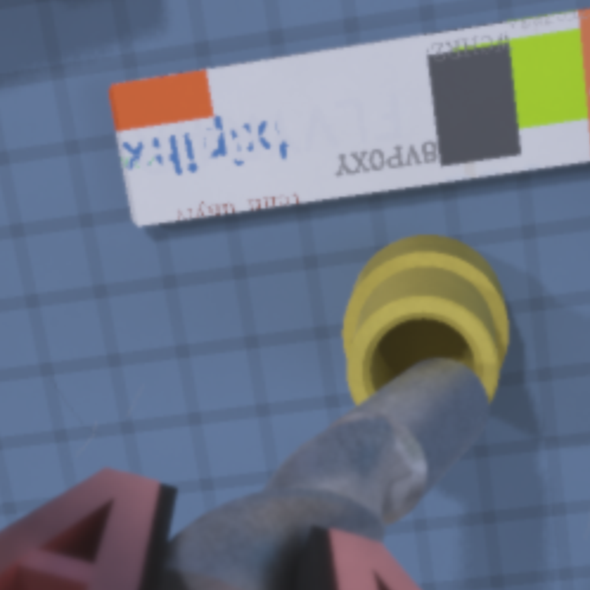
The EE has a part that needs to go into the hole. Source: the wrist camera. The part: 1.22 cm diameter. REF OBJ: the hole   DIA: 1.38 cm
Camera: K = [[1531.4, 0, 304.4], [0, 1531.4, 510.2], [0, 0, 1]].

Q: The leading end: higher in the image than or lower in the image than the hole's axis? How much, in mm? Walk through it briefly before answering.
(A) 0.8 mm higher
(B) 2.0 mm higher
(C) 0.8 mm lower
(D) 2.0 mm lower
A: Leading end at (442, 404), hole at (422, 371)
Gap along the axis ≈ 9.0 mm
Pushed straight in, it lands at (443, 387)
Its miss has a component of 14.8 px toward the bottom of the picture
Scale that way ≈ 7.46 px/mm
Offset = 14.8 / 7.46 = 2.0 mm
Answer: D

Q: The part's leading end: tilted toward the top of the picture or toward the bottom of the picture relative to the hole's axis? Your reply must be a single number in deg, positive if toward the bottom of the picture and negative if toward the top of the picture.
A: 4
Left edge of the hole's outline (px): (369, 370)
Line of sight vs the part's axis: 16°
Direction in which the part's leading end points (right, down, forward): [0.29, -0.25, 0.92]
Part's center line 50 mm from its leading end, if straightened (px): (439, 543)
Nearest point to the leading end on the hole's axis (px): (421, 389)
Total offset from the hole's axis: 3.4 mm
